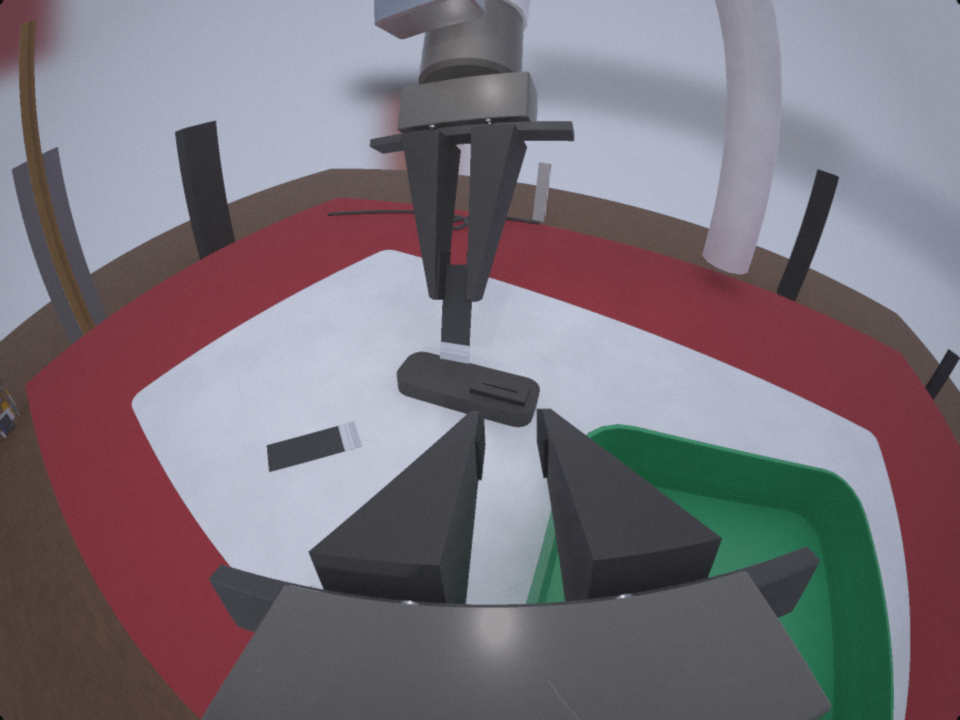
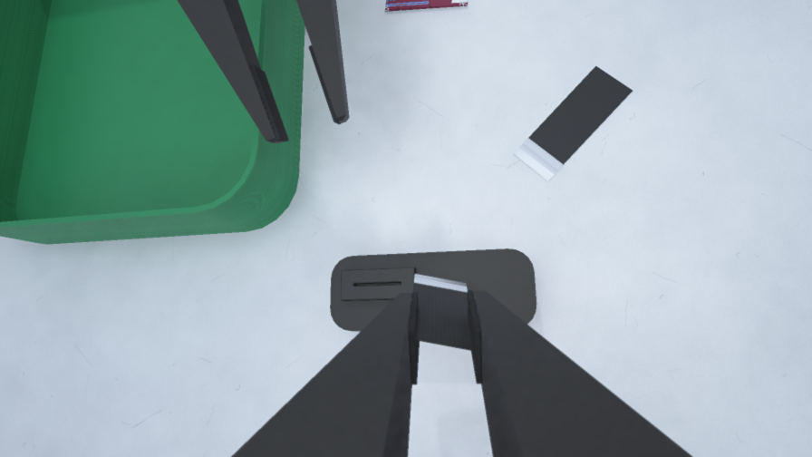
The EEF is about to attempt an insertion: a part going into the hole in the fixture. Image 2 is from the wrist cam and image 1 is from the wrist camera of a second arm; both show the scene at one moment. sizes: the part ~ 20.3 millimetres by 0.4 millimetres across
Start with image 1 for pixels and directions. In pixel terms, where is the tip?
(454, 360)

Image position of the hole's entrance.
(500, 387)

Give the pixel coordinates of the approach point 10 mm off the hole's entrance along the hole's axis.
(501, 374)

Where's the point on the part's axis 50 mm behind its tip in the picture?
(458, 274)

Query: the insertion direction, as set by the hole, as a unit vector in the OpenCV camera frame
[-0.05, 0.78, 0.62]

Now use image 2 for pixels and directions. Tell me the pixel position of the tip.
(440, 278)

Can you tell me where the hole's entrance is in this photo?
(376, 283)

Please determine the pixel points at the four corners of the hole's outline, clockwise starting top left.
(353, 283), (400, 281), (400, 284), (353, 286)

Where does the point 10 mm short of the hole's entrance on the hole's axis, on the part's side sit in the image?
(370, 281)

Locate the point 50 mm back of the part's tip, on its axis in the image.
(442, 335)

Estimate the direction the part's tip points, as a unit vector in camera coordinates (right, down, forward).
[0.06, -0.22, 0.97]

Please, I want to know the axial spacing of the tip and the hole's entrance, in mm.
11.2 mm

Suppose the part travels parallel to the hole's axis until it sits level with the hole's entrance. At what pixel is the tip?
(444, 281)

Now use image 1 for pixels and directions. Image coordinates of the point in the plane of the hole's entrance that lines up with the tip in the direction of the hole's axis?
(453, 375)

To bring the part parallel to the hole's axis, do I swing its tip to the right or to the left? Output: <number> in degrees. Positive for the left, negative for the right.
0

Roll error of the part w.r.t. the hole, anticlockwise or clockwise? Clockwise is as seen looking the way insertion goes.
Clockwise

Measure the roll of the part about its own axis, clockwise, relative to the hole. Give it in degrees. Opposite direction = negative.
14

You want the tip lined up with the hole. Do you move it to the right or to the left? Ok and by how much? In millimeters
Right, 27.8 mm

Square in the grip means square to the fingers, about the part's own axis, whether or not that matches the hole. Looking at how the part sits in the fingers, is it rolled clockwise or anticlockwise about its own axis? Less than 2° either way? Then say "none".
Clockwise

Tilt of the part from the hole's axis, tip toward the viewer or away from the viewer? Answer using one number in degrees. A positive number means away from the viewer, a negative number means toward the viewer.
-27

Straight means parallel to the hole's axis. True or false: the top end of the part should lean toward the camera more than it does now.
True

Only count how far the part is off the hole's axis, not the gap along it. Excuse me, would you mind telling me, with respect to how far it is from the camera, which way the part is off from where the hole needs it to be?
Too far from the camera
